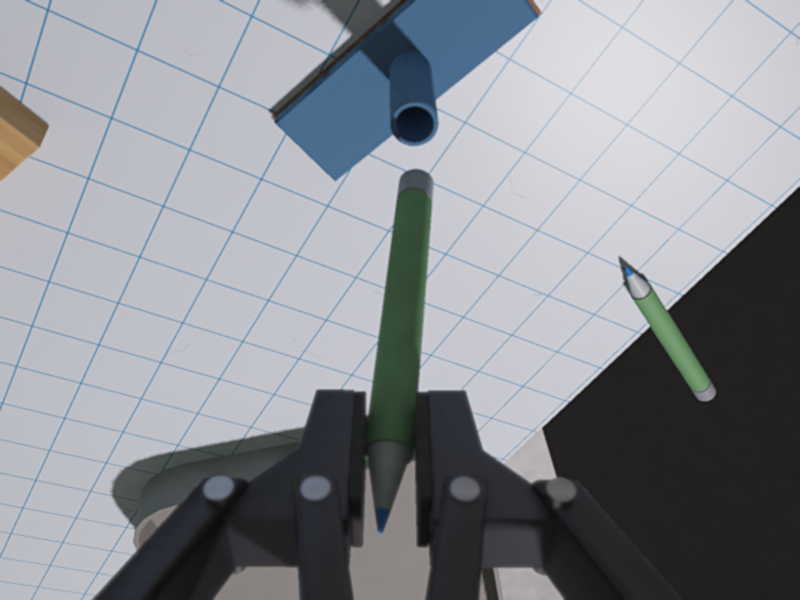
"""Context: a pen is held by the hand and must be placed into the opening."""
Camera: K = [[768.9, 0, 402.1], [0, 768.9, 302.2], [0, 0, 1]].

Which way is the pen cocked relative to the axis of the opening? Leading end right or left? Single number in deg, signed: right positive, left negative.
+5.7
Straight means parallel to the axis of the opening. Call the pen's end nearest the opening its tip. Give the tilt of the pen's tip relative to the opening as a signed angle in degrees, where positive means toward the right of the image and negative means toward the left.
+5.7°
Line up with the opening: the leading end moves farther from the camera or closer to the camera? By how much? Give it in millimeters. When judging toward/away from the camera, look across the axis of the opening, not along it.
Closer, 10 mm
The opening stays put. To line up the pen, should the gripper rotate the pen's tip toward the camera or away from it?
Rotate the tip 6.8° away from the camera.
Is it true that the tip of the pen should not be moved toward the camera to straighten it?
Yes
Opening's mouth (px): [414, 124]
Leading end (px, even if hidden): [416, 181]
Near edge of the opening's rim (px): [413, 106]
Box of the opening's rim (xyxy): [394, 106, 434, 142]
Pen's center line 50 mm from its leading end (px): [402, 319]
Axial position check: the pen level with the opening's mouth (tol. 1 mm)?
No
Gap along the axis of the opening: 12 mm
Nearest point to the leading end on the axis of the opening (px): [415, 144]
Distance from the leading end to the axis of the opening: 10 mm
